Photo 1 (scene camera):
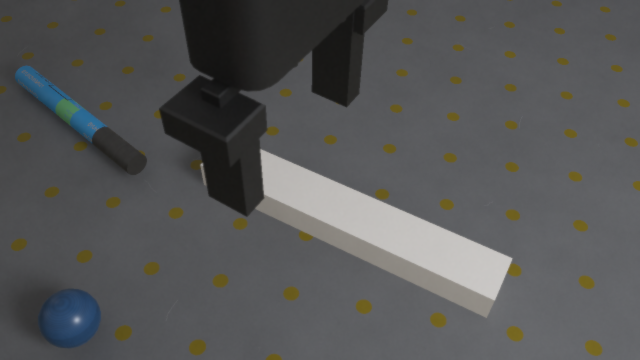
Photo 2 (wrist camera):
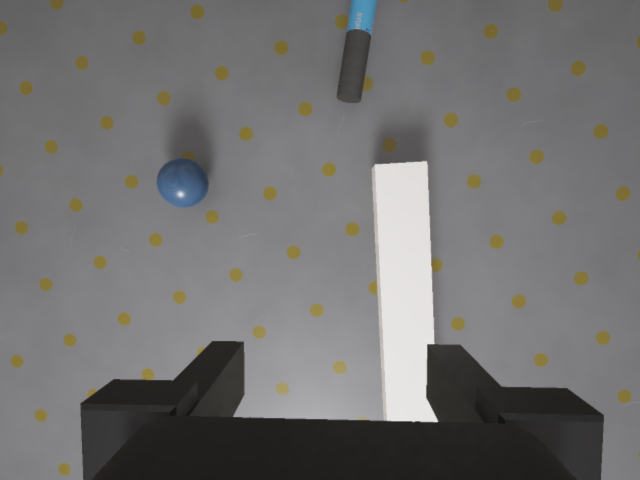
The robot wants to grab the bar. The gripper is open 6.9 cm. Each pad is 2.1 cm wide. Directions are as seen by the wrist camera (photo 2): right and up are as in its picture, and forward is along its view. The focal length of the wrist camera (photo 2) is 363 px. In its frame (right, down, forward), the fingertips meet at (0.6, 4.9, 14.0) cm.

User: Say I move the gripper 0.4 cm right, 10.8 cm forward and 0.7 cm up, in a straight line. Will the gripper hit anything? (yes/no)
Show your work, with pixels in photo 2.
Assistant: Path of the gripper's tip: (334, 367) to (334, 302)
Height above the table: 11.3 cm to 0.4 cm
After 9.4 cm, a finger hits the bar at (392, 295).
Answer: yes

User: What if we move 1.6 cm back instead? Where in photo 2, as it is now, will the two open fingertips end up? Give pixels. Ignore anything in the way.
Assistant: (236, 381) and (438, 385)

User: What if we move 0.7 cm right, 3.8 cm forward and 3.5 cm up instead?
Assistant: (276, 267) and (417, 268)

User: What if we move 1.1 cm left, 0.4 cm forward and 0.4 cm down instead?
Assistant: (220, 372) and (395, 376)

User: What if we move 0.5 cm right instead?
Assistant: (258, 365) and (438, 368)

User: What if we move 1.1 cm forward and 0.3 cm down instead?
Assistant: (251, 362) and (417, 365)

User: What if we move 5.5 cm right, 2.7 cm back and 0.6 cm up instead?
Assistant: (403, 375) and (631, 379)

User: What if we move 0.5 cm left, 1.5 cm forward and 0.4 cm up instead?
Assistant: (241, 343) and (404, 346)

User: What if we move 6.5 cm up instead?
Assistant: (245, 198) and (425, 197)
